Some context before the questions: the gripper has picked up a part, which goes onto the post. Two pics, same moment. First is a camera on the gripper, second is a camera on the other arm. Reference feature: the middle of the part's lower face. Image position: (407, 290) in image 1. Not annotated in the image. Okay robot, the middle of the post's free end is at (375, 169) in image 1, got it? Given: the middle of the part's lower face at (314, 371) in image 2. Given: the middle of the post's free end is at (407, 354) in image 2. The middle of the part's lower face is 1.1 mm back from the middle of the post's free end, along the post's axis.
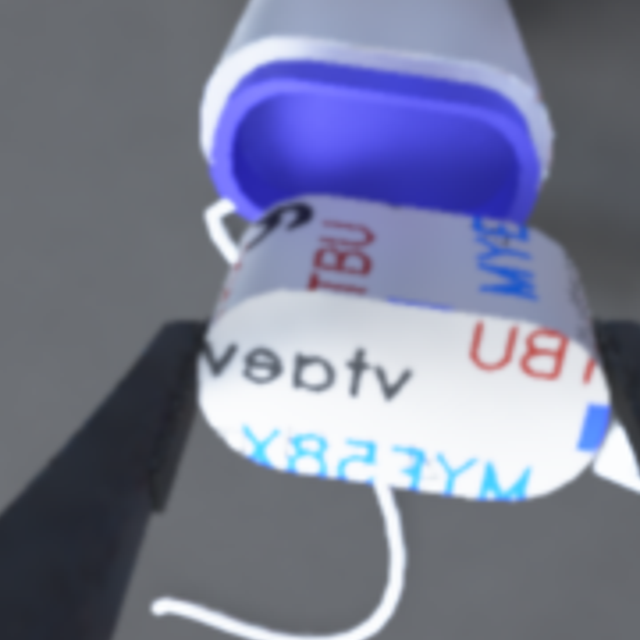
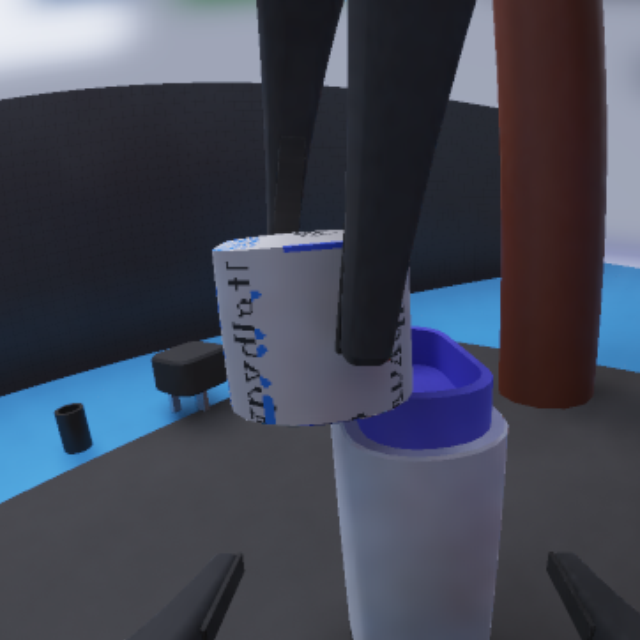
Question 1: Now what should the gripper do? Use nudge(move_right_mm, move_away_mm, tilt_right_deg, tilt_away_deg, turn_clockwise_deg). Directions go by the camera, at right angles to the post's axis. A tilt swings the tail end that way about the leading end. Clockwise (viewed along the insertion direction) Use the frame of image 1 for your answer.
nudge(-5.5, -21.5, 2, 0, 1)
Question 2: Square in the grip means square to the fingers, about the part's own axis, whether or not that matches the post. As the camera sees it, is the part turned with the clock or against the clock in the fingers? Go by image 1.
with
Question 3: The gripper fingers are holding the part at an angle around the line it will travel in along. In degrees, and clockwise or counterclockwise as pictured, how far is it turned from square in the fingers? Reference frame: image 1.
8 degrees, clockwise
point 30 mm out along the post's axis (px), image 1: (368, 279)
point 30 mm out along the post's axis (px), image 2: (403, 213)
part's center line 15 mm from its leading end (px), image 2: (307, 295)
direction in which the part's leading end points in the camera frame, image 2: [0.05, 0.93, 0.37]
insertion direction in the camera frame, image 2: [0.04, 0.92, 0.40]
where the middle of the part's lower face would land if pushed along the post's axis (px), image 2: (314, 377)
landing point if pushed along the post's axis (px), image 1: (407, 286)
